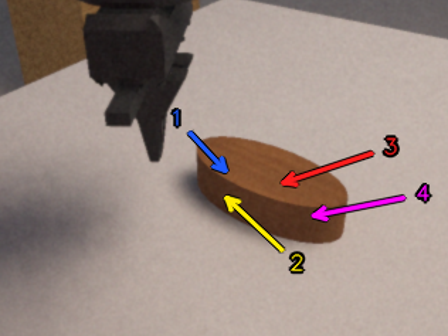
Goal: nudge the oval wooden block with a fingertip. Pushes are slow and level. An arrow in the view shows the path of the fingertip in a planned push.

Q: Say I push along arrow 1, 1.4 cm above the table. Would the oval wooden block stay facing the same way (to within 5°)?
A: No
